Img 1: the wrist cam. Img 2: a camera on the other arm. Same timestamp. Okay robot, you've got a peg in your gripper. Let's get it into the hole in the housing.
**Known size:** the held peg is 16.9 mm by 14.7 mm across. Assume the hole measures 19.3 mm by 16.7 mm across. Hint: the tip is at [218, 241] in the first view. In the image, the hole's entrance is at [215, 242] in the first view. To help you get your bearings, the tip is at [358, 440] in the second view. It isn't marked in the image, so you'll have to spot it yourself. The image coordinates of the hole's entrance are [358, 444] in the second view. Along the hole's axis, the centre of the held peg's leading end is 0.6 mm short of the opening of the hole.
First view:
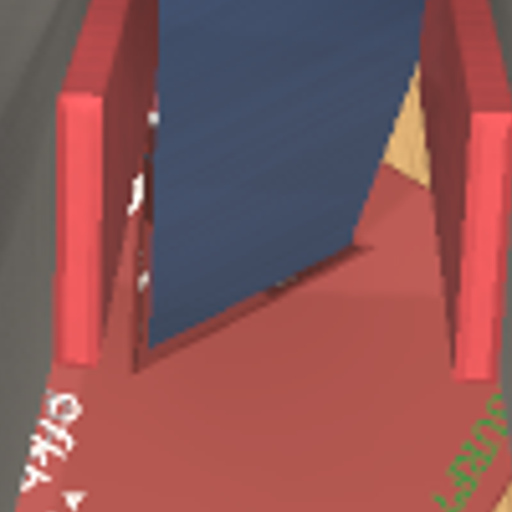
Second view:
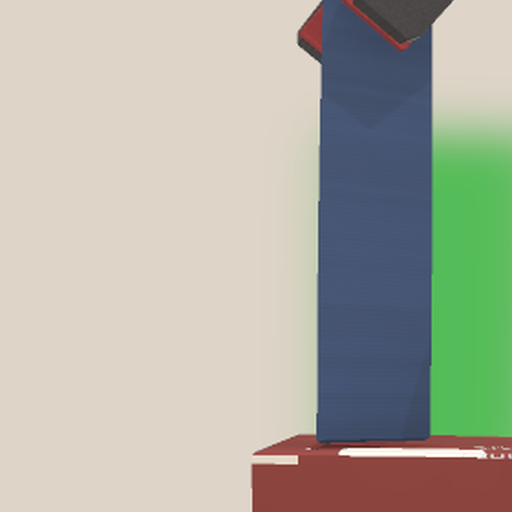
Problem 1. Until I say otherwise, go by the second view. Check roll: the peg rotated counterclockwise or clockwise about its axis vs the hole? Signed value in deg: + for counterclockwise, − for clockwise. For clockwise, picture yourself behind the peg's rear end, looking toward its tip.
0

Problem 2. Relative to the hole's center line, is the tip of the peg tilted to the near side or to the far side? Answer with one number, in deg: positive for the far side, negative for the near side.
0

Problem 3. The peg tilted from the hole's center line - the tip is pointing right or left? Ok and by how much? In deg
0 degrees
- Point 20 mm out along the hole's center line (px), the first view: [224, 177]
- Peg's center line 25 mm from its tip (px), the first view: [230, 158]
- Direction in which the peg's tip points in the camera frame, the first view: [-0.03, 0.35, 0.94]
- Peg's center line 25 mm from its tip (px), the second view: [360, 259]
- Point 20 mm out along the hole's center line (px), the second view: [359, 299]
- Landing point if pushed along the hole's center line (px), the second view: [358, 444]
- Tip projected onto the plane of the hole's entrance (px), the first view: [218, 243]
